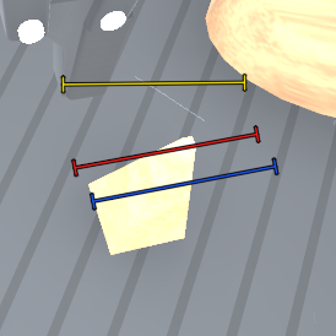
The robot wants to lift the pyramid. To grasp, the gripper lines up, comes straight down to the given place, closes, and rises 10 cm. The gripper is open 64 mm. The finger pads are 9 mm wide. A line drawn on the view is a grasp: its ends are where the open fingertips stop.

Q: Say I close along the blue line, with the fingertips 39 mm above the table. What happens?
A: It's held firmly, and lifts cleanly.
